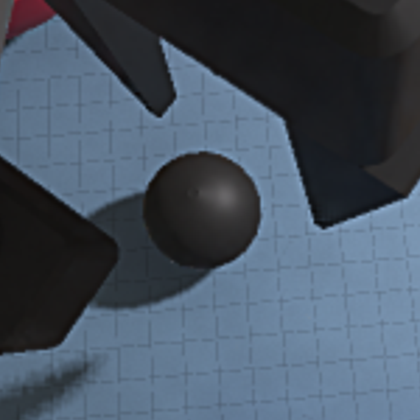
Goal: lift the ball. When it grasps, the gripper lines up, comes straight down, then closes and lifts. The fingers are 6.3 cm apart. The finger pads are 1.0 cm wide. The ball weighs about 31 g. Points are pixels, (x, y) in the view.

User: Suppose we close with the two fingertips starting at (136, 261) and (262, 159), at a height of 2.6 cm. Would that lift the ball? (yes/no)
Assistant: yes
